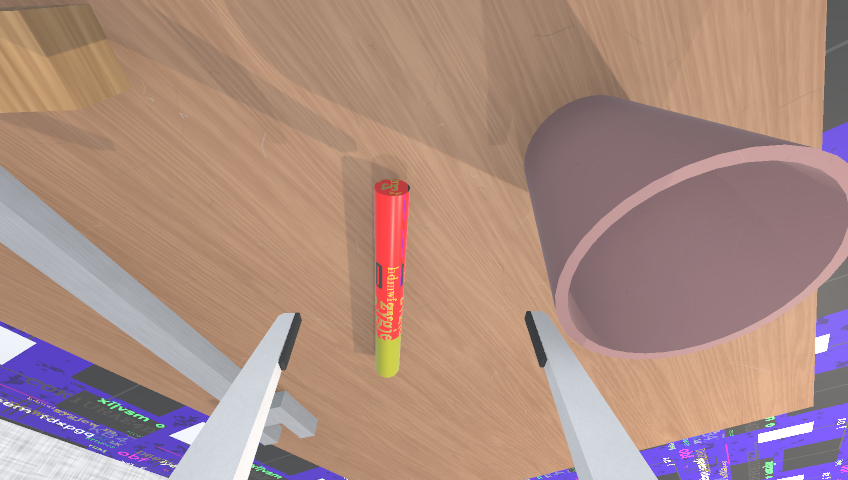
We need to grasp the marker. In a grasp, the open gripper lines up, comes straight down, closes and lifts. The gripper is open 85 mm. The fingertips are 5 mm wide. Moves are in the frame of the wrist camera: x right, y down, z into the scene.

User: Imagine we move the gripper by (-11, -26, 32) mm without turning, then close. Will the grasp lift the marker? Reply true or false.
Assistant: false

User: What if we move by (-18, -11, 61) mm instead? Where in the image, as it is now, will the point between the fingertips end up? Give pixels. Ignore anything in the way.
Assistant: (383, 271)

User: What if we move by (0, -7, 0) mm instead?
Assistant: (414, 295)

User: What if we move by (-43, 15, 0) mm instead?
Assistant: (302, 355)

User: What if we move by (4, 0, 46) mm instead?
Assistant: (423, 295)

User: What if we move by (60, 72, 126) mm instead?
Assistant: (500, 375)

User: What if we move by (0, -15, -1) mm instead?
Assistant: (414, 276)

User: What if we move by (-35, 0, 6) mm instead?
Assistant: (325, 311)
